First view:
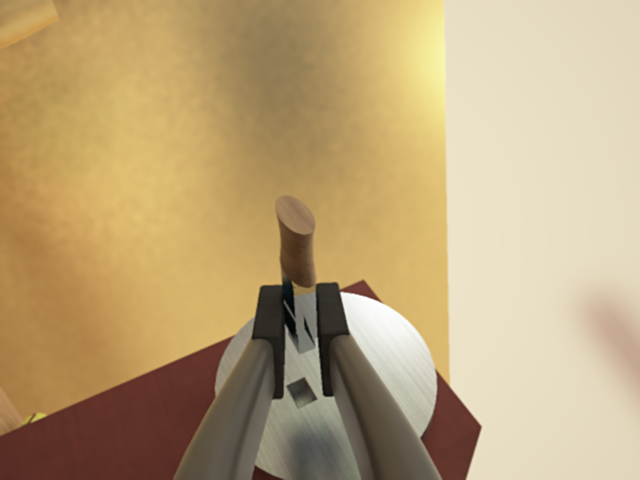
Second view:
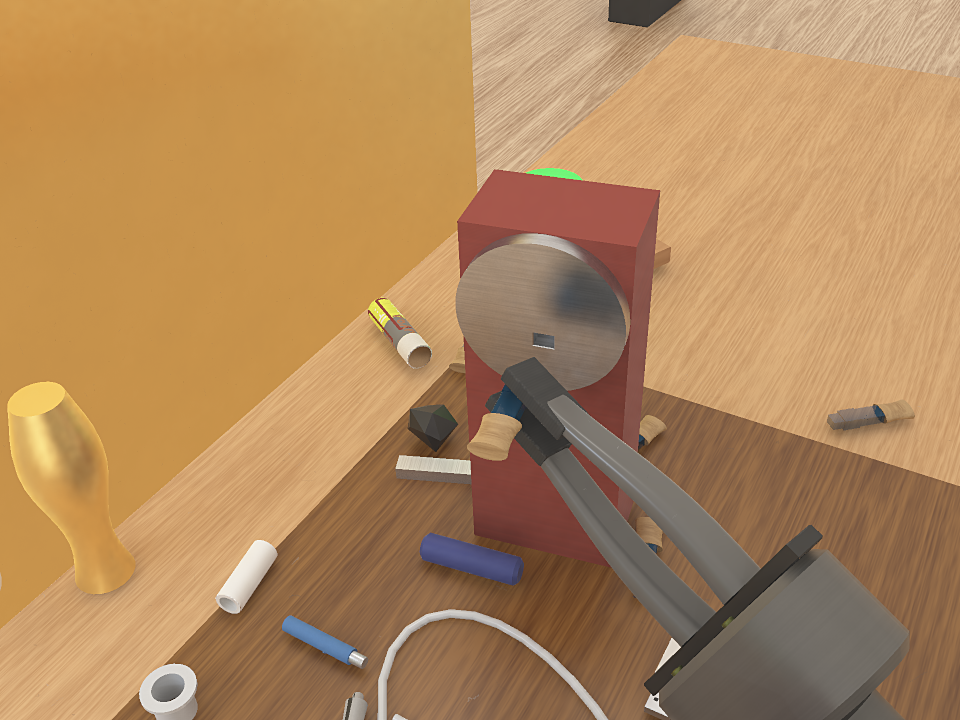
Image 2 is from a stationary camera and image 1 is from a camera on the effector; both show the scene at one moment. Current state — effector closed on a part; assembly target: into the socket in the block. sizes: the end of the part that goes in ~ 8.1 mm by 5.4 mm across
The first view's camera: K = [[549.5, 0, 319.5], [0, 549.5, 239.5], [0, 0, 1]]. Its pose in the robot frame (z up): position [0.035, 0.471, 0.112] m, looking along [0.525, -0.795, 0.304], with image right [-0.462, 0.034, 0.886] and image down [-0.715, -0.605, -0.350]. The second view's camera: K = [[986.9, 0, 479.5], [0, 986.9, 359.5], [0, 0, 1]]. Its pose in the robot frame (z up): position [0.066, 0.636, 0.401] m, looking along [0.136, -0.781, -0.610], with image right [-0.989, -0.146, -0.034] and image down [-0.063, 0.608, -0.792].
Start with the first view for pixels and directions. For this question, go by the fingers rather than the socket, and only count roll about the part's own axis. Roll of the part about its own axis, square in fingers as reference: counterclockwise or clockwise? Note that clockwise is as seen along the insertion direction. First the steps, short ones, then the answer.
Across its tip, its midline runs from (294, 345) to (309, 339)
Square in the fingers, that would run from (293, 342) to (310, 341)
So it's rolled about 23° counterclockwise
=> Counterclockwise
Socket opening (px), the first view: (301, 392)
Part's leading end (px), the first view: (301, 342)
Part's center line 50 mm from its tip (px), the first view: (294, 214)
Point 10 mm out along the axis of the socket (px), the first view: (299, 375)
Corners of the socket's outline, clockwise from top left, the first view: (287, 386), (304, 378), (316, 398), (298, 407)
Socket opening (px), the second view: (543, 340)
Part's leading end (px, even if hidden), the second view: (526, 375)
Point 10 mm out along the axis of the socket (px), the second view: (536, 354)
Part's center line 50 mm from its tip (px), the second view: (487, 451)
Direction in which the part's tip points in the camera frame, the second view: [0.33, -0.55, 0.77]
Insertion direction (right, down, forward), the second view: [0.33, -0.59, 0.74]
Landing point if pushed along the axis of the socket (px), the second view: (545, 337)
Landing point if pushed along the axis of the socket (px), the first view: (308, 391)
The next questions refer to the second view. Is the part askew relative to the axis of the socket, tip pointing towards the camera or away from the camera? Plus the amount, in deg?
Away, 2°
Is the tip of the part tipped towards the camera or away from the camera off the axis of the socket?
Away
